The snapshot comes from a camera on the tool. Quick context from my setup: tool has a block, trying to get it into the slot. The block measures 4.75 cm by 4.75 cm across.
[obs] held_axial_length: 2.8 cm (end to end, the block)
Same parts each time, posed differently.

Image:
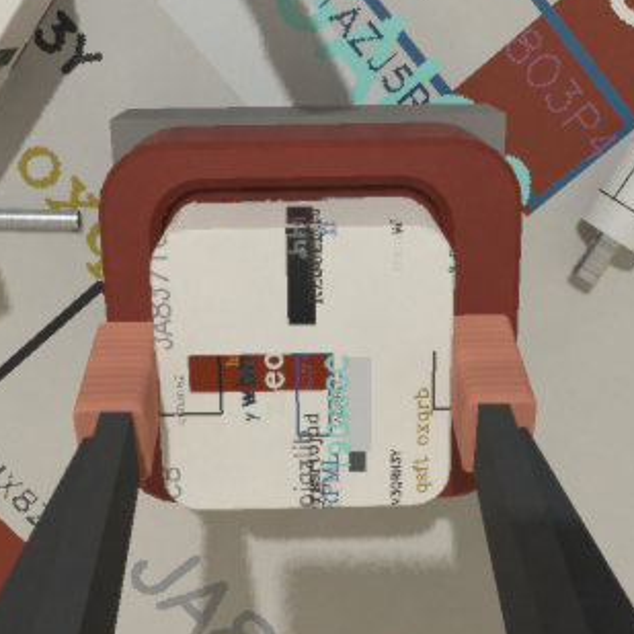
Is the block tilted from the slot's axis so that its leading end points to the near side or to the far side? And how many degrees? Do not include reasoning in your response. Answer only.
0 degrees
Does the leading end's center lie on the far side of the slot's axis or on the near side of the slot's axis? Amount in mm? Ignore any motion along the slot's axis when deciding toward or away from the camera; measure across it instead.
0.0 mm
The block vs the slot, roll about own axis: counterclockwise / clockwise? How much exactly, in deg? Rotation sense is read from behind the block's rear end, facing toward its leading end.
0 degrees
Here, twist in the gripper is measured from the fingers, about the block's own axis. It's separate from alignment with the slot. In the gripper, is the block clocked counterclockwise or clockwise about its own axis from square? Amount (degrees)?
0 degrees
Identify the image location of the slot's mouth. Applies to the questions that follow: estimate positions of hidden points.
x=303, y=325

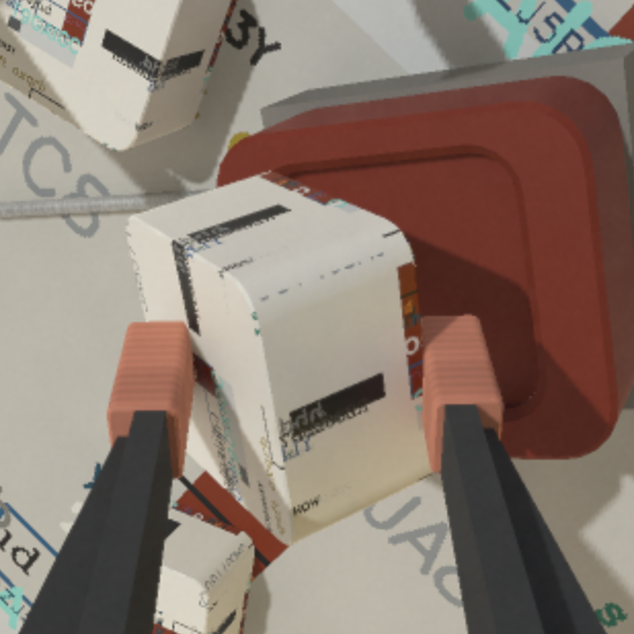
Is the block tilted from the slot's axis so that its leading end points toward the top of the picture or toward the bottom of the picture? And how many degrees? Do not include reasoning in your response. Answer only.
up, 8 degrees
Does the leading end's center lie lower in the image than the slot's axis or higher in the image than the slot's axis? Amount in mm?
higher, 3.2 mm
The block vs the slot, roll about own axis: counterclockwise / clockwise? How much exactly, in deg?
clockwise, 9 degrees
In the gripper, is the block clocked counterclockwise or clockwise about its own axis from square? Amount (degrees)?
counterclockwise, 13 degrees
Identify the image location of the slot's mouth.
x=397, y=293

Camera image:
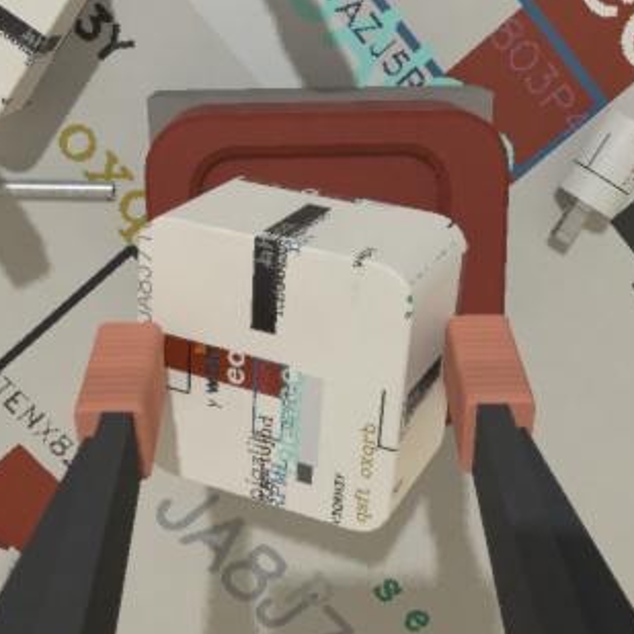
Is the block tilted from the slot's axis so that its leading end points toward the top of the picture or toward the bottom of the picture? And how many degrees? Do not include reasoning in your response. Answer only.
up, 6 degrees
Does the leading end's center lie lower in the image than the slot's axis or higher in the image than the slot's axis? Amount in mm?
0.0 mm
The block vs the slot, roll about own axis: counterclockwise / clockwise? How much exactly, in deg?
clockwise, 6 degrees
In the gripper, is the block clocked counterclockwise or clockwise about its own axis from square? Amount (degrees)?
clockwise, 5 degrees
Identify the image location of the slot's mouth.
x=321, y=274

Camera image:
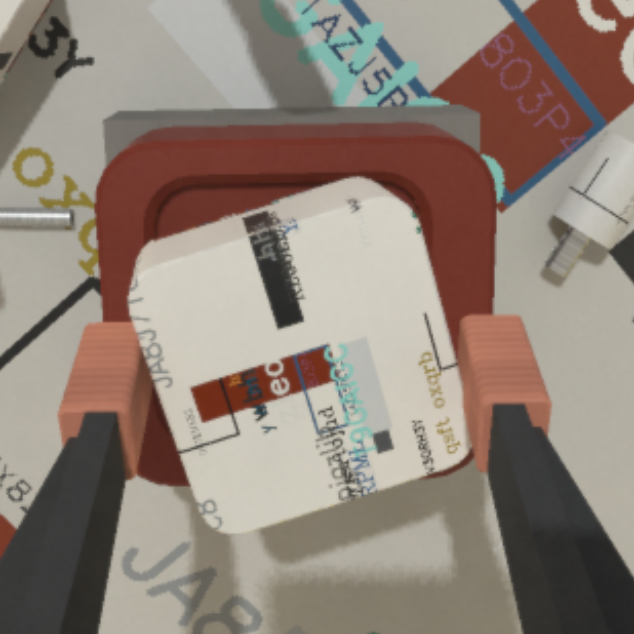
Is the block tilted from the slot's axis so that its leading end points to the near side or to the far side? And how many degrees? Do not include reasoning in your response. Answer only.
far side, 1 degree
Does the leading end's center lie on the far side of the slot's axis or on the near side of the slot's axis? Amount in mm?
near side, 0.2 mm
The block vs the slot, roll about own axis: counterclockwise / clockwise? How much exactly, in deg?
counterclockwise, 15 degrees
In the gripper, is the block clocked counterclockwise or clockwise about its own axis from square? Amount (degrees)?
counterclockwise, 15 degrees
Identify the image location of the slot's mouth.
x=290, y=315

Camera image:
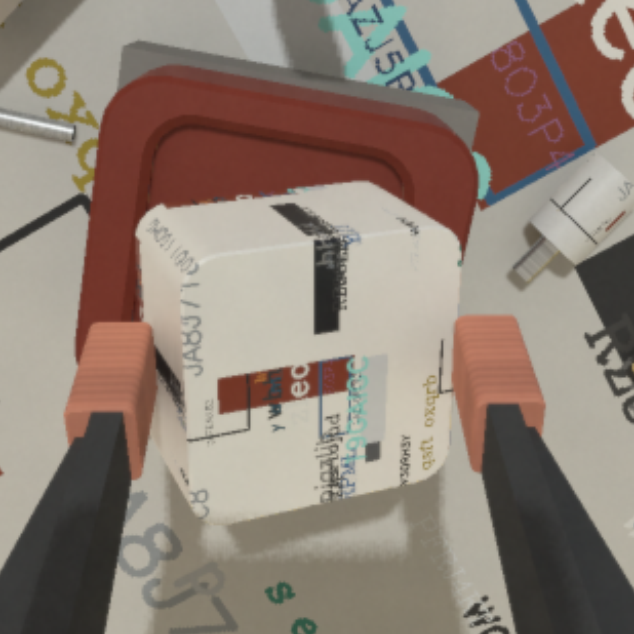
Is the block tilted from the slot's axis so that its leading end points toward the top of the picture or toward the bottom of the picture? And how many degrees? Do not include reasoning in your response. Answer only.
up, 6 degrees
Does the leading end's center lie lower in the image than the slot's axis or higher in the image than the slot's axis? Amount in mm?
lower, 3.0 mm
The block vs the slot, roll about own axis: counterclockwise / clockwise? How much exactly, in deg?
counterclockwise, 11 degrees
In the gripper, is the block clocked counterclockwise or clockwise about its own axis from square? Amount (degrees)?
clockwise, 1 degree
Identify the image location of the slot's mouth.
x=264, y=265

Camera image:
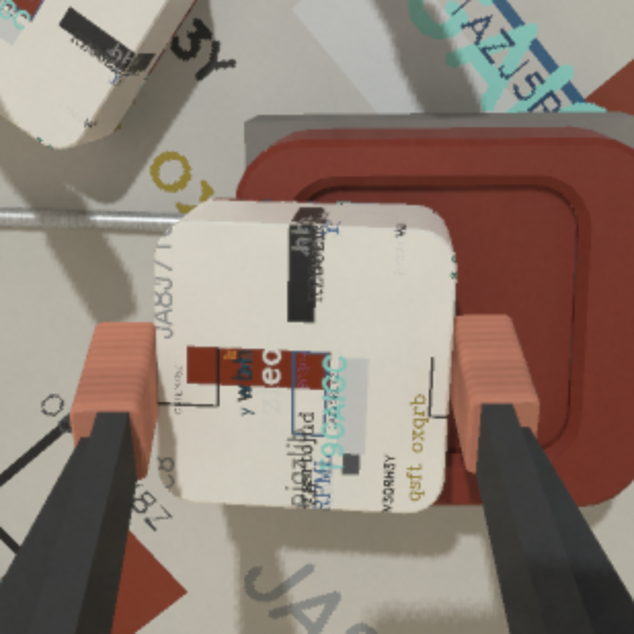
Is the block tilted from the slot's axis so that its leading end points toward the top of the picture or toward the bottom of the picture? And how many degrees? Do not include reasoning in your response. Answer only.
0 degrees
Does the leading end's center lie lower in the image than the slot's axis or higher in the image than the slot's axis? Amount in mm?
lower, 0.9 mm
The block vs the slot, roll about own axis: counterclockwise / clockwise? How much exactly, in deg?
clockwise, 2 degrees
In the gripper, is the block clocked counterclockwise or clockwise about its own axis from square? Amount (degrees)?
clockwise, 2 degrees
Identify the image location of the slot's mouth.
x=434, y=326

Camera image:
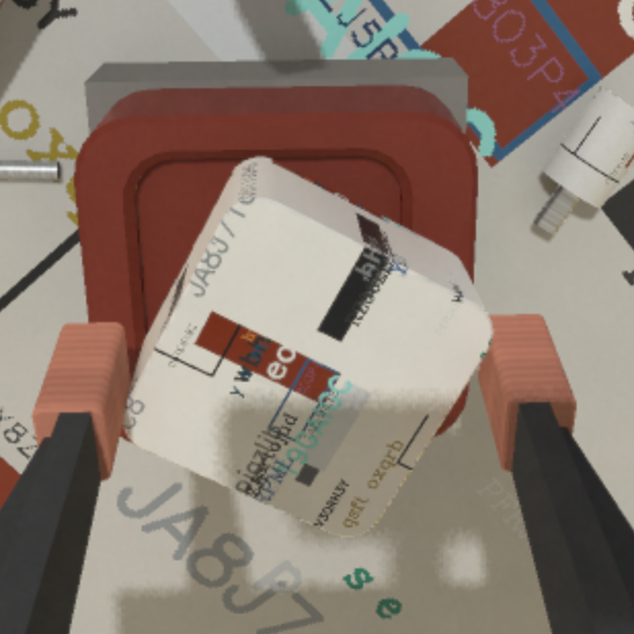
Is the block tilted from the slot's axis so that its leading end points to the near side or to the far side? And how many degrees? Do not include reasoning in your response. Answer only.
far side, 1 degree
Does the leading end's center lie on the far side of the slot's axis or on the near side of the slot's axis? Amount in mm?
far side, 0.2 mm
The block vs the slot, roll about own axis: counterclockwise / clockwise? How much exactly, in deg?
clockwise, 29 degrees
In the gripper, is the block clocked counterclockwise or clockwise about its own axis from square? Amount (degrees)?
clockwise, 29 degrees
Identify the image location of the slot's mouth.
x=271, y=288

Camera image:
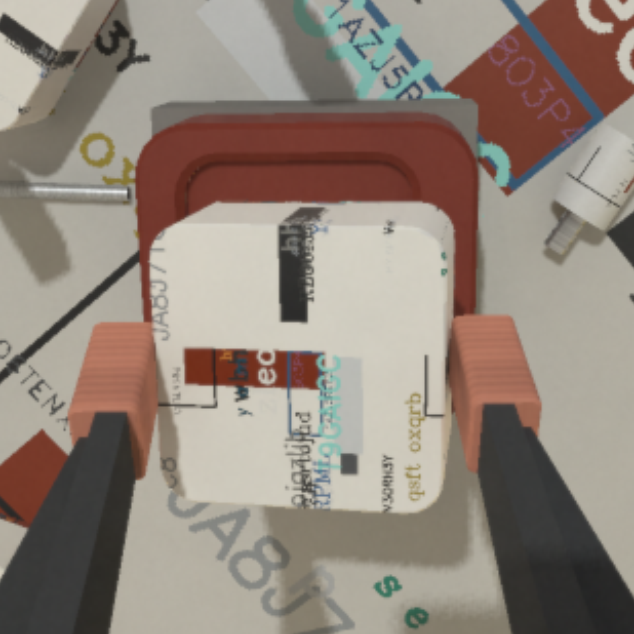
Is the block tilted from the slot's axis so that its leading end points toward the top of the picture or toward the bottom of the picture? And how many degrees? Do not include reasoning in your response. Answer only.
down, 1 degree
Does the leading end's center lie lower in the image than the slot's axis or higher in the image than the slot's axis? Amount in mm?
higher, 0.3 mm
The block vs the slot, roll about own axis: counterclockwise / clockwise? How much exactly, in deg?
0 degrees
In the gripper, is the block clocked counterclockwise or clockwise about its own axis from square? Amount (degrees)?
0 degrees
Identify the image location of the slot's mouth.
x=298, y=275
